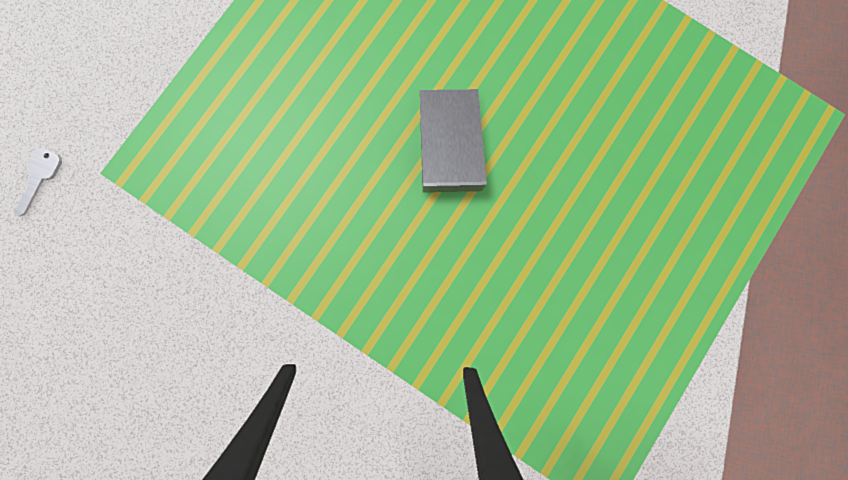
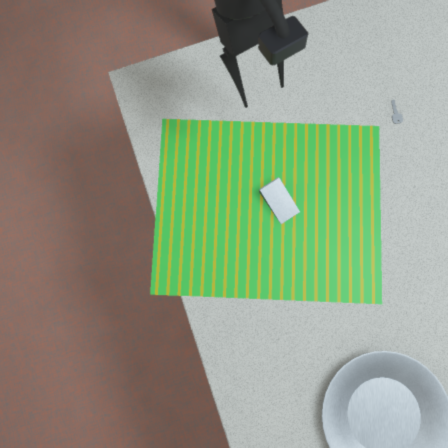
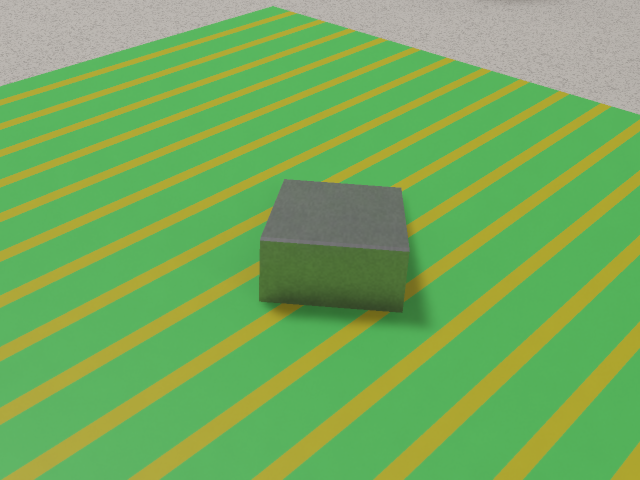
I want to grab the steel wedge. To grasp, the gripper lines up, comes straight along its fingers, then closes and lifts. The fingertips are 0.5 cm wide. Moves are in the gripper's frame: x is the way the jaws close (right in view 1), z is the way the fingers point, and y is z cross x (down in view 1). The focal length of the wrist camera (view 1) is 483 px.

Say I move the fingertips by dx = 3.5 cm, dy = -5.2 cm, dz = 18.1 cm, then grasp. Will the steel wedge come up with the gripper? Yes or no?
Yes

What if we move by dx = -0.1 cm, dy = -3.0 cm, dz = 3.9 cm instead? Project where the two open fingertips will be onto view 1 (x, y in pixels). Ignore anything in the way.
[312, 252] and [457, 255]

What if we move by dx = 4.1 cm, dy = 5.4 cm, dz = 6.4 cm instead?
[410, 389] and [524, 391]

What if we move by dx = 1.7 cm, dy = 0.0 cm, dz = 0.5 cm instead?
[344, 361] and [505, 364]

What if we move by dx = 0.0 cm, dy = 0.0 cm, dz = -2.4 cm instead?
[278, 412] and [470, 415]

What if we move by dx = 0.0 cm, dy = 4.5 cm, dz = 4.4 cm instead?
[322, 396] and [448, 399]

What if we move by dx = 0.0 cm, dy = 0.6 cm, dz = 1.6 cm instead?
[306, 359] and [458, 362]

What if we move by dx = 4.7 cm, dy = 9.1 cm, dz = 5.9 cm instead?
[418, 453] and [529, 455]
